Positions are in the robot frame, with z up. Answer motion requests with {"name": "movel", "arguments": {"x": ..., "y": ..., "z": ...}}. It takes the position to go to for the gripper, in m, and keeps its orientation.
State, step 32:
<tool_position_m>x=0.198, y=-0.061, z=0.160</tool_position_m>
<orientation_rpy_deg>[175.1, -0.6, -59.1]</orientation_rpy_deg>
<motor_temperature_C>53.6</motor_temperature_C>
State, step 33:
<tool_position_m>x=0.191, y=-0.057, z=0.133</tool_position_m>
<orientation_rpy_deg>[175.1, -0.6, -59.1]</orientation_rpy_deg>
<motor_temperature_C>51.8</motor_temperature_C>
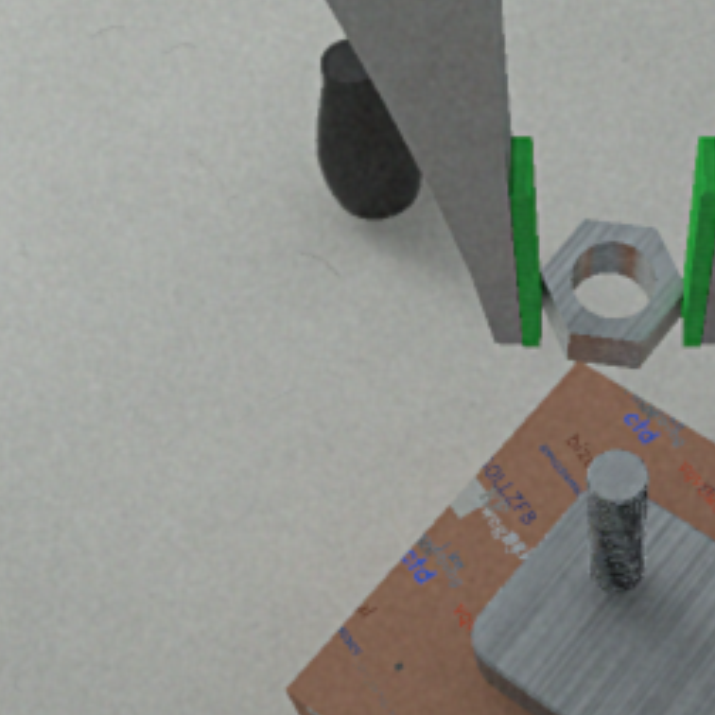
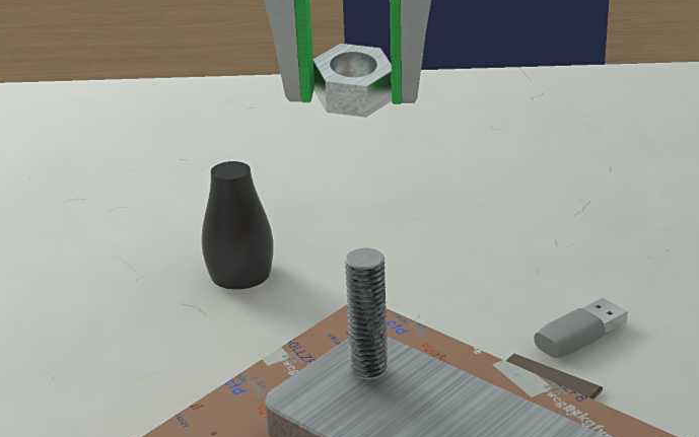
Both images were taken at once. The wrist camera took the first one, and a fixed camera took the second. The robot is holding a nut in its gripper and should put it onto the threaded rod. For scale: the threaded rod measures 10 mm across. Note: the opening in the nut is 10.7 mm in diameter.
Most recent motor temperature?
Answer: 51.8 C
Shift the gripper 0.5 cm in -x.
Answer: {"name": "movel", "arguments": {"x": 0.186, "y": -0.057, "z": 0.133}}
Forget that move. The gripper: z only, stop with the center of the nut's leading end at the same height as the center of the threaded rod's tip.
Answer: {"name": "movel", "arguments": {"x": 0.191, "y": -0.057, "z": 0.091}}
